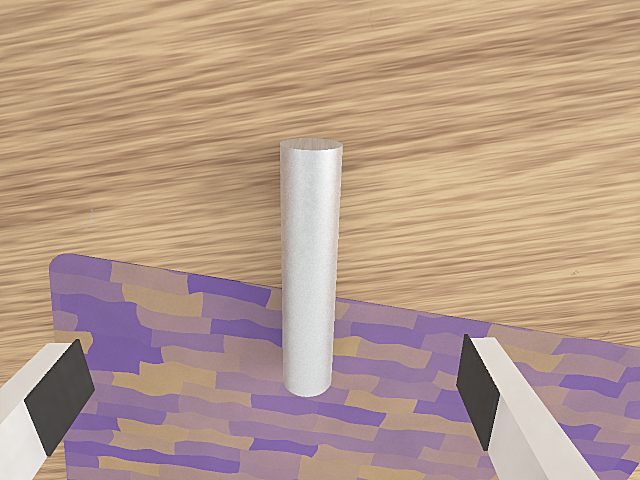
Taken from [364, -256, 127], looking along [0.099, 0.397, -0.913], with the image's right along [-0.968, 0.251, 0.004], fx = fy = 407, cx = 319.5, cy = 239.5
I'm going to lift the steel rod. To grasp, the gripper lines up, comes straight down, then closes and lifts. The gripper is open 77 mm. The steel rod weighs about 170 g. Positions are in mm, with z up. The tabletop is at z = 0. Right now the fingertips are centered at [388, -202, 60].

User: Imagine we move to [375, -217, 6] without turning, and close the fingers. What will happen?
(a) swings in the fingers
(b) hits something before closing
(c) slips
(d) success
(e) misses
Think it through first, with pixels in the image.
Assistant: Open fingertips: [192, 200] and [439, 197]
Their height above the table: 6 mm
Way in: clear.
The fingers overlap it by 12 mm from their tips.
Width at the pads: 18 mm
Once gripped, the pads press on it head-on.
Weight: about 170 g
Center of mass: [309, 276], 26 mm horizontally from the middle of where it's gripped
The pads can hold that.
Answer: d

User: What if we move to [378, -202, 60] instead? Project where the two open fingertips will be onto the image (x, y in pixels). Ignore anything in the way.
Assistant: [131, 355] and [507, 350]

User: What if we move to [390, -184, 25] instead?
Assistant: [169, 333] and [422, 330]

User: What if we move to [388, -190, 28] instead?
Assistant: [164, 321] and [429, 317]

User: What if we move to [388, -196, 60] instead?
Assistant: [102, 387] and [463, 383]

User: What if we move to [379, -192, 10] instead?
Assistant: [204, 276] and [440, 273]

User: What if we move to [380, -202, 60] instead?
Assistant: [124, 356] and [500, 352]

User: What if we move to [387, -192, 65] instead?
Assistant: [102, 417] and [475, 413]
